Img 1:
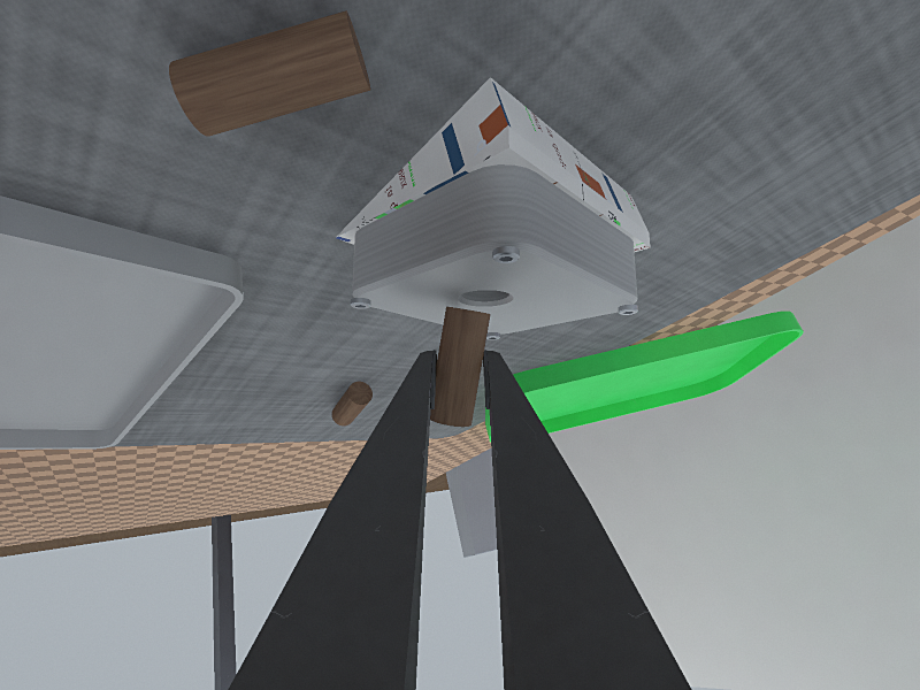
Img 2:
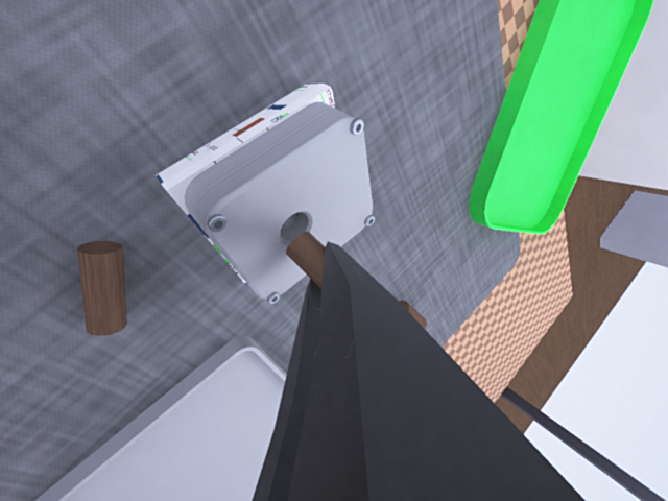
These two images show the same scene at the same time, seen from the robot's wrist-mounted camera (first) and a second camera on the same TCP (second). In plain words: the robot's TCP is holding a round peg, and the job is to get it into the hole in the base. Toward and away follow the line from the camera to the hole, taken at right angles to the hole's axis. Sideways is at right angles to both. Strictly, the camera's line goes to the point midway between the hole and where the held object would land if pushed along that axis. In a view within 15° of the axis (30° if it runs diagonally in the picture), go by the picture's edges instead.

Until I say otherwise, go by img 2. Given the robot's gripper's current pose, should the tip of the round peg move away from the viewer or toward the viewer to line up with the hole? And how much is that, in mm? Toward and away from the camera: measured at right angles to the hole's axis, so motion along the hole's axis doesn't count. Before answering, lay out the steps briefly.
Img 2: leading end at [298, 243], hole at [296, 228]
Img 1: leading end at [468, 310], hole at [485, 298]
Let g be the gap along the axis, d the offset away from img 2's camera, and s the offset downward in img 2
s ≈ 4.6 mm
In img 2 it looks 5.1 mm out along the axis: 0.77 g + 0.64 d - 0.01 s = 5.1
In img 1 it looks -5.7 mm across the axis (right is positive): -0.58 d - 0.82 s = -5.7
Solving: g = 3.9 mm, d = 3.3 mm
Final answer: Toward, 3.3 mm
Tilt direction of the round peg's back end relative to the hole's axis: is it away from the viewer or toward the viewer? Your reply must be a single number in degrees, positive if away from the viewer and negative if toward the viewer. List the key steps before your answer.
Leading end at [298, 243]
10 mm back along its center line: [312, 257]
If it were straight, that would be at [310, 255]
The difference has a component of 3.7 px away from the viewer
At about 1.24 px/mm, that's 3.7 / 1.24 = 3.0 mm
Its back end leans asin(3.0 / 10) = 17° that way, so its leading end points toward the viewer
Final answer: 17
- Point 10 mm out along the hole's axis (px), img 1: [485, 328]
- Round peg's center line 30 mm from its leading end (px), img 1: [453, 399]
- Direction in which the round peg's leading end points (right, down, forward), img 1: [0.17, -0.98, -0.05]
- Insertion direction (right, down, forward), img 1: [0.00, -0.98, 0.20]
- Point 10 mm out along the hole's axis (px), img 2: [309, 240]
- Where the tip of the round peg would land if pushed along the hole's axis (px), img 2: [293, 238]
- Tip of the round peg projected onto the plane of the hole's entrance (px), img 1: [468, 299]
